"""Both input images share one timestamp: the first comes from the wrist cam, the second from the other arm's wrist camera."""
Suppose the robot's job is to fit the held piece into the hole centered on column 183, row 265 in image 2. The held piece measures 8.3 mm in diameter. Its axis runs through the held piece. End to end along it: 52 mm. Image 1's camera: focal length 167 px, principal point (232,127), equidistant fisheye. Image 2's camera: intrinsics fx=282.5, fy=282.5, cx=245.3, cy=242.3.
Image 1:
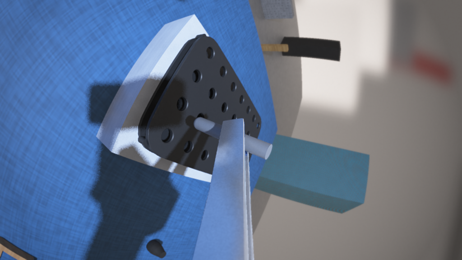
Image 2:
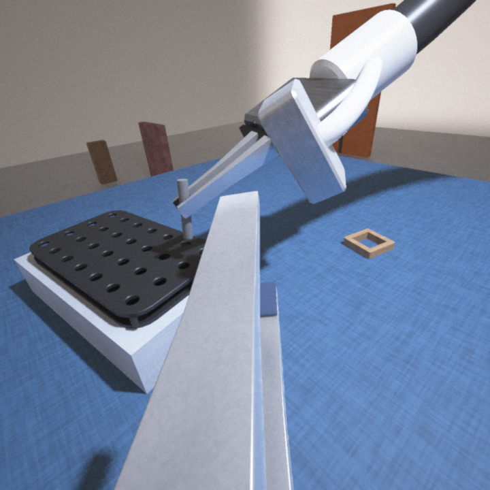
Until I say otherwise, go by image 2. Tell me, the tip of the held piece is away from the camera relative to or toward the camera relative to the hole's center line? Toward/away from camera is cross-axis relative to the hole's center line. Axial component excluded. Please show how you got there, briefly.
Image 2: tip at (188,240), hole at (183,265)
Image 1: tip at (195,121), hole at (182,104)
Let g be the gap along the axis, d the offset away from image 2's camera, and s the offset to the right in image 2
s ≈ 8.1 mm
In image 2 it looks 19.4 mm out along the axis: 0.83 g + 0.56 d - 0.01 s = 19.4
In image 1 it looks 10.0 mm across the axis (down is positive): 0.87 d + 0.49 s = 10.0
Solving: g = 18.8 mm, d = 6.9 mm
Final answer: away

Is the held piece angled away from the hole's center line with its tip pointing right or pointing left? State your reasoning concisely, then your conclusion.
Tip at (188,240)
50 mm back along its center line: (182,181)
If it were straight, that would be at (177,184)
The difference has a component of 5.0 px right
At about 1.33 px/mm, that's 5.0 / 1.33 = 3.8 mm
Its back end leans asin(3.8 / 50) = 4° that way, so its tip points left
Final answer: left

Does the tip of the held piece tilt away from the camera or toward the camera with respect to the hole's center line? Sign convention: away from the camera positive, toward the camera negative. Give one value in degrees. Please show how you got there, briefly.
If it were straight, the held piece would be seen about 61° from end-on
It's seen about 67° from end-on
Its back end leans 67 - 61 = 6° away from the camera, so its tip points toward the camera
Final answer: -6
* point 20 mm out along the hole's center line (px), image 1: (202,107)
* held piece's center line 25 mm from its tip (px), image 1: (226,134)
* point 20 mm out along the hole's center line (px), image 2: (179,245)
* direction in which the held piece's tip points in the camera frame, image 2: [0.01, 0.91, 0.42]
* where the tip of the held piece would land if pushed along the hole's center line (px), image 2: (192,258)
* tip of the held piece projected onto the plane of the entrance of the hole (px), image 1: (176,117)
